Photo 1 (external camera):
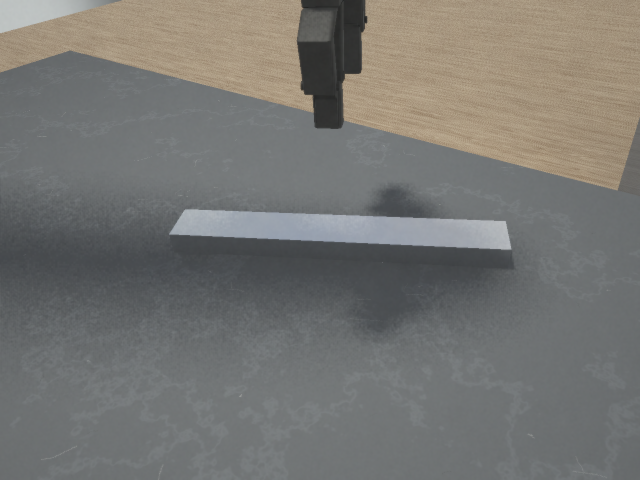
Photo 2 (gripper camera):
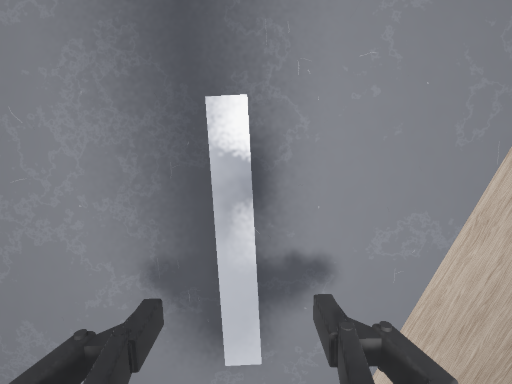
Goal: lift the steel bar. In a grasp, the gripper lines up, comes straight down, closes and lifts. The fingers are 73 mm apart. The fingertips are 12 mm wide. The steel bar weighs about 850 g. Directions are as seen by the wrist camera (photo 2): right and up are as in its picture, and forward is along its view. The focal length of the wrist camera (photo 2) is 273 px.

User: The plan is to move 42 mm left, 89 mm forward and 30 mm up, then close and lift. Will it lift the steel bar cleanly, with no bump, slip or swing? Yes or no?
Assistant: No
